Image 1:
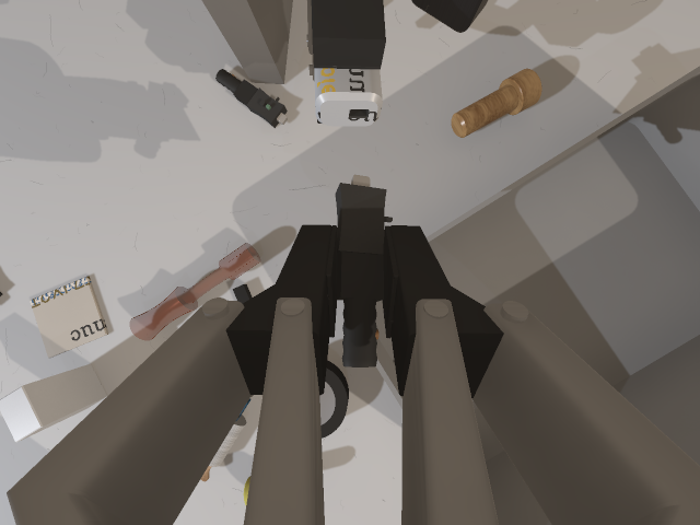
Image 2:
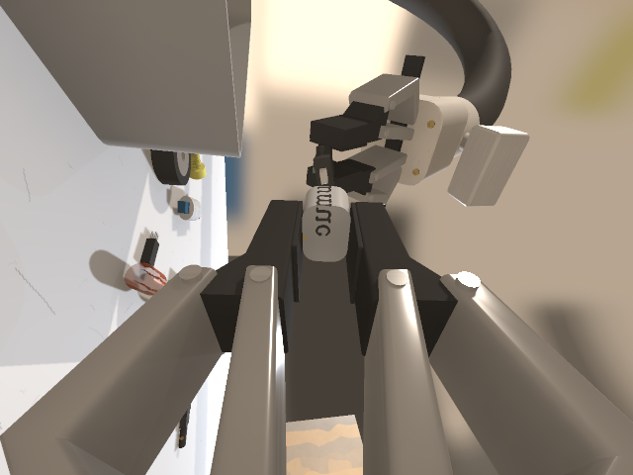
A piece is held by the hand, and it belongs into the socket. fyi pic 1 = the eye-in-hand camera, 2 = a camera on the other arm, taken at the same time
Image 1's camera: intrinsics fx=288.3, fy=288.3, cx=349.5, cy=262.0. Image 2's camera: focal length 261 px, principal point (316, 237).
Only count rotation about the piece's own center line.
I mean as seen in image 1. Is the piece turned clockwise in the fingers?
Yes

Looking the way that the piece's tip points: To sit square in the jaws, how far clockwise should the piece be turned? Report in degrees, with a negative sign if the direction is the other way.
-15
